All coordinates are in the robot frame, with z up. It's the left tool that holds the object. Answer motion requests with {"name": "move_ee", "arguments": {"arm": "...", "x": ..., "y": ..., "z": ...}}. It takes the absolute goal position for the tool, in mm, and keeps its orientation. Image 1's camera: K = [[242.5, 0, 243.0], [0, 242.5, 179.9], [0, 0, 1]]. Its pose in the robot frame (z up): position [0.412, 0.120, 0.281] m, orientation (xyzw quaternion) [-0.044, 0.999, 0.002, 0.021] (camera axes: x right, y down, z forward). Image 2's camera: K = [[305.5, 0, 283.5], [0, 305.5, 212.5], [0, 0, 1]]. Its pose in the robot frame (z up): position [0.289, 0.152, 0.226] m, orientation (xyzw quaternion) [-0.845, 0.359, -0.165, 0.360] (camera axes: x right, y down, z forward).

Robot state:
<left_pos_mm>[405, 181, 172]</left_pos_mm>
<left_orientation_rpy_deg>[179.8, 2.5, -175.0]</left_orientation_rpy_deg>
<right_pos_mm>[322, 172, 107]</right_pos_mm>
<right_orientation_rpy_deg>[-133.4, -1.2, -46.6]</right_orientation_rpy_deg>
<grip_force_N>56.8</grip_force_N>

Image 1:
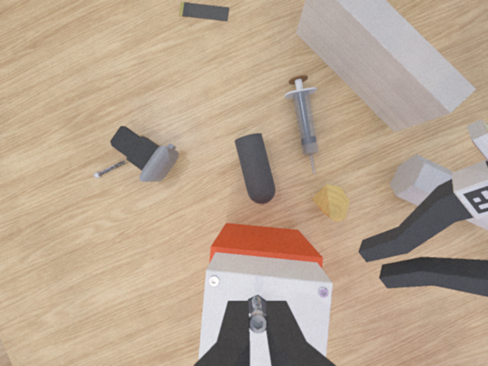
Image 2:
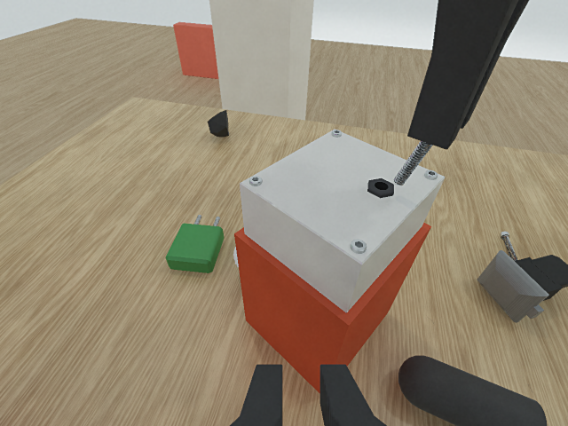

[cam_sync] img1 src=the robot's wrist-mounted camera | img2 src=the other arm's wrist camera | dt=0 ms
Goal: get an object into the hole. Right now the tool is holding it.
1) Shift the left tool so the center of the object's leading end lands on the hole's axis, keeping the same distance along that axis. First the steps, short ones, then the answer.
Now at [405, 181, 172]
Move by [-1, 7, 0]
x: 405 - 1 = 404
y: 181 + 7 = 188
z: 172 + 0 = 172
Answer: {"name": "move_ee", "arguments": {"arm": "left", "x": 404, "y": 188, "z": 172}}
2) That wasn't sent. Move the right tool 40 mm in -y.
{"name": "move_ee", "arguments": {"arm": "right", "x": 322, "y": 132, "z": 107}}
